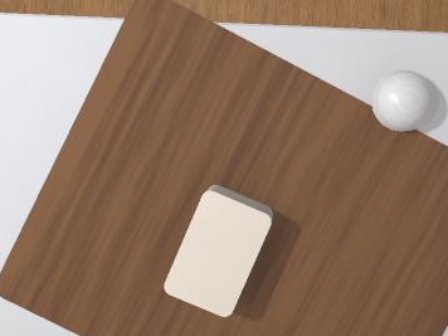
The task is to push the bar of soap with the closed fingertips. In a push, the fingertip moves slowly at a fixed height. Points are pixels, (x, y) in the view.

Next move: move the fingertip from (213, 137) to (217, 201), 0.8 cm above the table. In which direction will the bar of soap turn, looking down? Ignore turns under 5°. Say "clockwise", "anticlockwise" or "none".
none
